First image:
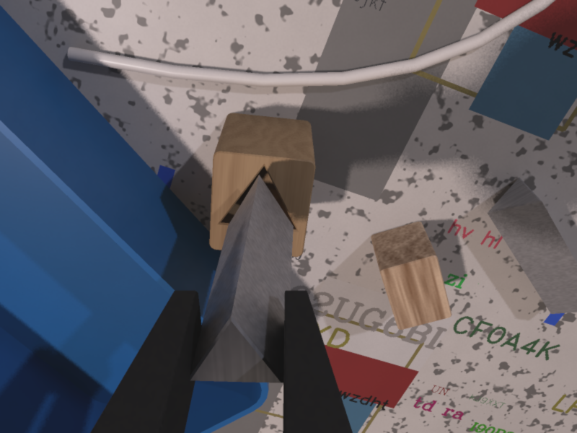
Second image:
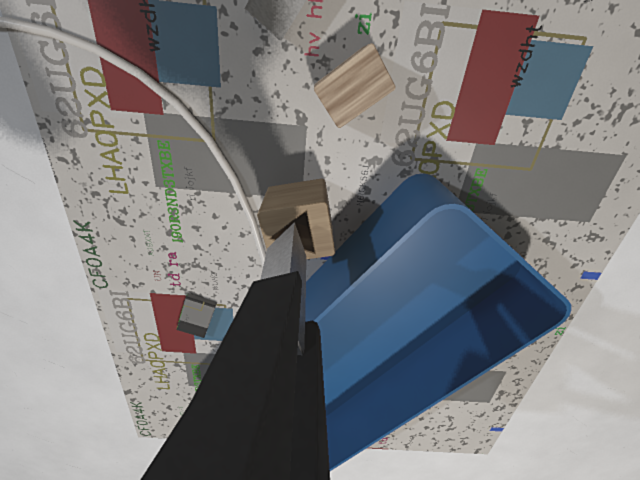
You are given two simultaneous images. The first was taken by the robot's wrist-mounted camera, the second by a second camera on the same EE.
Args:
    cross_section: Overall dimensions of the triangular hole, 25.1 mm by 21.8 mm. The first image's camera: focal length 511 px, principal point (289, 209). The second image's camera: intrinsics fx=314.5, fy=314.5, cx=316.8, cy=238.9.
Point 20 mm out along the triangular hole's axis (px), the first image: (256, 240)
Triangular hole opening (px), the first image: (260, 207)
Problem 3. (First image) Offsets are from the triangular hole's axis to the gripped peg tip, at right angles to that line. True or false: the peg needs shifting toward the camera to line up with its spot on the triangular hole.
False
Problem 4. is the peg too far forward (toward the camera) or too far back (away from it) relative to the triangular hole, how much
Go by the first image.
too far forward, 3.5 mm
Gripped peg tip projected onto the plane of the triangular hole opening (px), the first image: (261, 198)
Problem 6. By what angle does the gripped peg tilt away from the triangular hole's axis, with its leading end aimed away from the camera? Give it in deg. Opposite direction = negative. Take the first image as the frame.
-0.9
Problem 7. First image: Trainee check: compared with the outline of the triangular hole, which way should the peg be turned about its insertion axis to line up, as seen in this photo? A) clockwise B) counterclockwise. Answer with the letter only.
A
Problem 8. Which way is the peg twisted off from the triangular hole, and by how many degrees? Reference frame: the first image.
Counterclockwise, 6.2°
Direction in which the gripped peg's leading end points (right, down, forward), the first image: [0.03, -0.49, 0.87]
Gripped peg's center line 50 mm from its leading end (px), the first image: (241, 318)
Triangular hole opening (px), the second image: (297, 234)
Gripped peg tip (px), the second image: (289, 242)
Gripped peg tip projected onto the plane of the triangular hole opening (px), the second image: (290, 235)
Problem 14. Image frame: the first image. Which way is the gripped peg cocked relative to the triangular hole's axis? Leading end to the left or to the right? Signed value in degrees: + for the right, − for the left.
1.8
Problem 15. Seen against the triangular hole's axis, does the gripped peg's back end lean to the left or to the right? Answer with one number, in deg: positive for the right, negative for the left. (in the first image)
-1.8
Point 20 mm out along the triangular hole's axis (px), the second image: (294, 254)
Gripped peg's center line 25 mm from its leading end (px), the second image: (286, 271)
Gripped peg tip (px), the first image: (260, 208)
